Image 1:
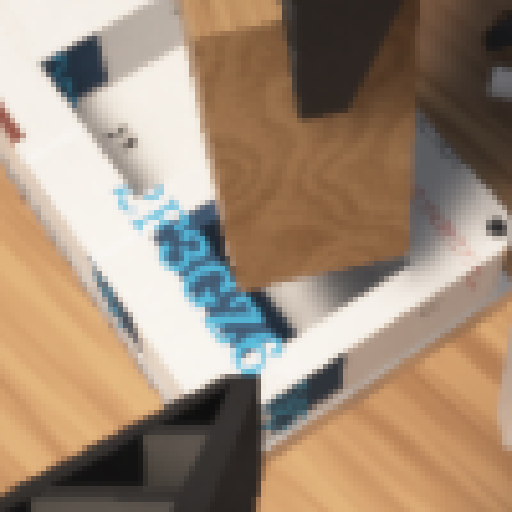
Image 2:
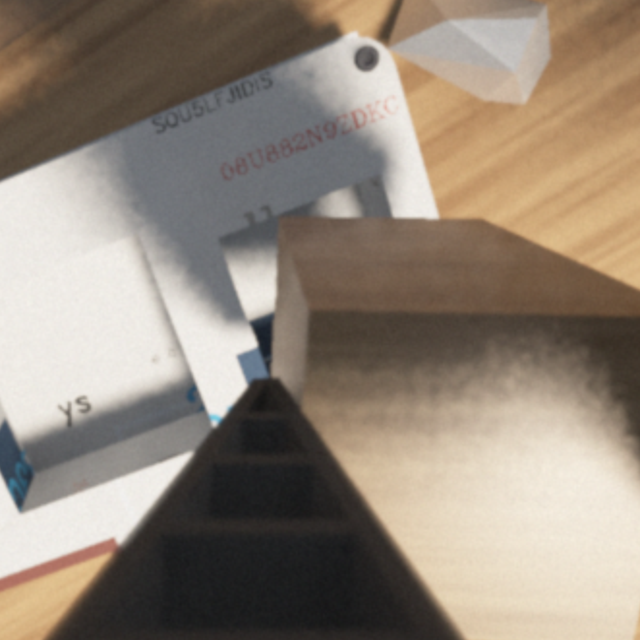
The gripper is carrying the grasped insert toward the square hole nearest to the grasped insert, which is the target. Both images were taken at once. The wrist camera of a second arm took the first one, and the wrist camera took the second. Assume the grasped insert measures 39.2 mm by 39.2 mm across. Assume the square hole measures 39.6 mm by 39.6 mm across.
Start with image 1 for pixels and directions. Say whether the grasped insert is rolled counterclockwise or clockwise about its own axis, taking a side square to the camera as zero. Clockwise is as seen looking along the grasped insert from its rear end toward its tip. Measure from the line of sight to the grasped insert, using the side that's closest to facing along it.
Counterclockwise
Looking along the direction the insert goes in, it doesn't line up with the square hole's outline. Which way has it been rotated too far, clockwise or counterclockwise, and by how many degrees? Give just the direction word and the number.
clockwise 21
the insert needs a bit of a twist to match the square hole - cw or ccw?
ccw
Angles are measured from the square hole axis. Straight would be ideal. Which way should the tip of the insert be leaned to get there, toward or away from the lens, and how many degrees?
Away from the lens, 5°
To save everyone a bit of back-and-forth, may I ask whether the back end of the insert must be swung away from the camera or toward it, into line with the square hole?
Toward
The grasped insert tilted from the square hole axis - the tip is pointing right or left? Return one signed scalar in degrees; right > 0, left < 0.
3
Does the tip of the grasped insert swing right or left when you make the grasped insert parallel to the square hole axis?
Left
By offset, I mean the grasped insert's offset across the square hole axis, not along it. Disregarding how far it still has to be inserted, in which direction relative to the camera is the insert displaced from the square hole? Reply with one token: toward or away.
toward
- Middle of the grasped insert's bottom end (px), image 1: [303, 204]
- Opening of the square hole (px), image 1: [303, 246]
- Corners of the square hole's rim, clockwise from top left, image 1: [196, 230], [322, 155], [412, 264], [283, 346]
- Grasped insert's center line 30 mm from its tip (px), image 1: [297, 123]
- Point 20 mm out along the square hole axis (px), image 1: [304, 207]
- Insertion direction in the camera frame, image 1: [-0.04, 0.35, 0.94]
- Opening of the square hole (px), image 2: [325, 286]
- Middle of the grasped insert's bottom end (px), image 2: [371, 315]
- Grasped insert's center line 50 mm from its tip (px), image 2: [419, 392]
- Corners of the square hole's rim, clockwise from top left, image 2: [217, 238], [380, 173], [428, 332], [273, 389]
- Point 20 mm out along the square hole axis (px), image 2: [342, 301]
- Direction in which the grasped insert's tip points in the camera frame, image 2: [0.10, -0.33, 0.94]
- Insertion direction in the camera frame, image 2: [0.00, -0.30, 0.95]
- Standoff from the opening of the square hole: 28.7 mm
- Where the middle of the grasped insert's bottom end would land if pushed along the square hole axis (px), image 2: [341, 290]
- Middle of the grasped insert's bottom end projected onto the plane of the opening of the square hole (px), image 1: [303, 261]
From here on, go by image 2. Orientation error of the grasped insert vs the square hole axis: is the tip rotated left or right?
Right
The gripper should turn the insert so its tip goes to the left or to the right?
So the tip goes to the left.
